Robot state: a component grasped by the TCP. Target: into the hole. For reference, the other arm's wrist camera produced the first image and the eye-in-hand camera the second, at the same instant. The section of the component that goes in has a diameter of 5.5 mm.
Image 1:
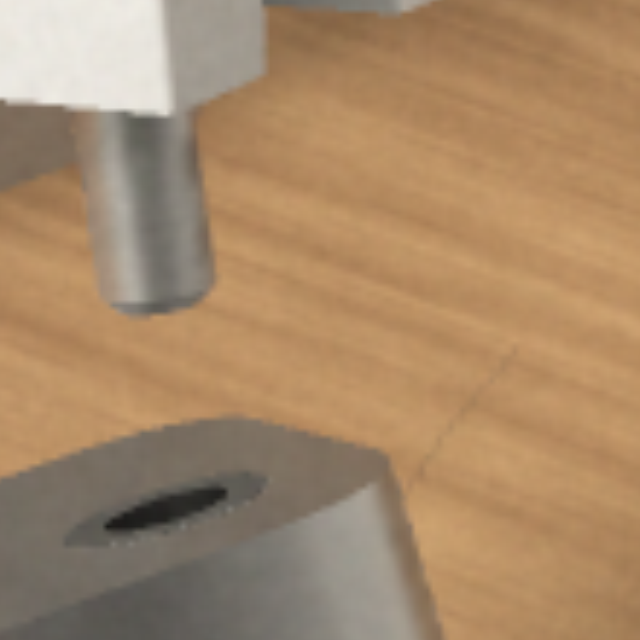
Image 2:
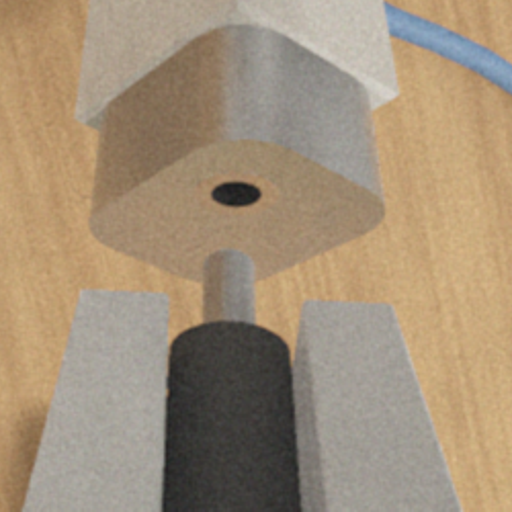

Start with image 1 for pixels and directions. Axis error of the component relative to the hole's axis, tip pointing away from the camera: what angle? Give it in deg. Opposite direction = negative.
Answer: 5
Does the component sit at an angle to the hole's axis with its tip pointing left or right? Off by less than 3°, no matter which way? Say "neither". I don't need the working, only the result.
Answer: Left
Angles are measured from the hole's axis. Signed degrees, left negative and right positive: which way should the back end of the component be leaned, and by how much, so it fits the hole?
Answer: -8°
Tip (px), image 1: [160, 304]
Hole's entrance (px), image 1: [166, 510]
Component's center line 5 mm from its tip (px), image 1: [145, 198]
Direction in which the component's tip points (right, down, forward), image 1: [0.15, 0.98, 0.16]
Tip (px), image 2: [228, 259]
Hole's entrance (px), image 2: [236, 194]
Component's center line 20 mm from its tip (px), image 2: [230, 448]
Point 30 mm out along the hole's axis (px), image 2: [241, 478]
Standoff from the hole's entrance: 9.3 mm
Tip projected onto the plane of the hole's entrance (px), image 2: [227, 183]
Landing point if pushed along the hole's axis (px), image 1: [218, 496]
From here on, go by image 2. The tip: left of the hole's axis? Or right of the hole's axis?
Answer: Left
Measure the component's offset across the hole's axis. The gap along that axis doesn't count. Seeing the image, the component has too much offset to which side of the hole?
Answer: The left
